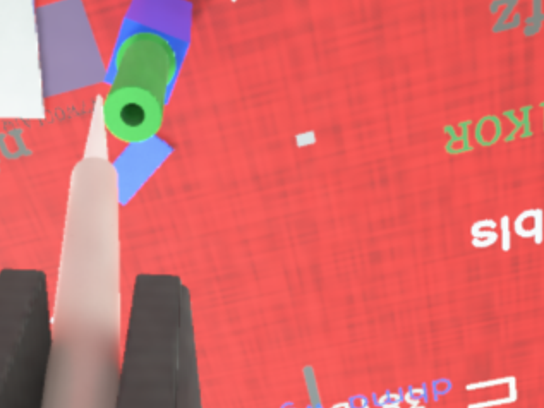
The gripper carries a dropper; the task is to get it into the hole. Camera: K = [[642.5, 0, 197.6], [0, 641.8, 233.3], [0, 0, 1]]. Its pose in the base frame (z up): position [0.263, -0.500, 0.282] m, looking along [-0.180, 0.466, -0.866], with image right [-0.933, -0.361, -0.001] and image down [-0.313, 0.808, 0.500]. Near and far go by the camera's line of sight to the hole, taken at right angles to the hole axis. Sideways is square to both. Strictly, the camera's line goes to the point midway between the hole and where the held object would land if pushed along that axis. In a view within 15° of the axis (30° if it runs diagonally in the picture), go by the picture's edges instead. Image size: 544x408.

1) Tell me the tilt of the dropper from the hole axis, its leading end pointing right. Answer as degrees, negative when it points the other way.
-6
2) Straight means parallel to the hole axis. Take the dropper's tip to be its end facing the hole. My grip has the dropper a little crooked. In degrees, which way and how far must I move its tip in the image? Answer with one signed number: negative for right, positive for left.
-6°
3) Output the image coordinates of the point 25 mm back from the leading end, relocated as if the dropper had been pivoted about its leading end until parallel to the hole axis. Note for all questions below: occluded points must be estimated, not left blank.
(84, 132)
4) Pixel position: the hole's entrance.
(132, 114)
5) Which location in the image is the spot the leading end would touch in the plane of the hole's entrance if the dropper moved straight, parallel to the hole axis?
(99, 96)
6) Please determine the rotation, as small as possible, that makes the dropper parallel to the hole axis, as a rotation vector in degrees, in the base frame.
[-2, 6, 0]
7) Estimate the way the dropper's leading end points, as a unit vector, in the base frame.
[0.11, 0.04, -0.99]
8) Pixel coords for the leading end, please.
(99, 97)
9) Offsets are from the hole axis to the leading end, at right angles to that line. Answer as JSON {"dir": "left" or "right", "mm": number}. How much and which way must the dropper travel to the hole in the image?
{"dir": "right", "mm": 10}
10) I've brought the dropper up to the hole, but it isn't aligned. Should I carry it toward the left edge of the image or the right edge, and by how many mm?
The right edge, 10 mm
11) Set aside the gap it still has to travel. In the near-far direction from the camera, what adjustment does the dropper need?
Move it farther from the camera.
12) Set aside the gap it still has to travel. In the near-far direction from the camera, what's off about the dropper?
It's too near the camera.
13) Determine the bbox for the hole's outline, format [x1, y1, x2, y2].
[120, 102, 145, 126]
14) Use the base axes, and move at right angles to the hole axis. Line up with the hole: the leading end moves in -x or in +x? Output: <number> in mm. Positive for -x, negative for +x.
10
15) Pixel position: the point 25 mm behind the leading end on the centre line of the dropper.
(97, 132)
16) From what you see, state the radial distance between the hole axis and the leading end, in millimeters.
10
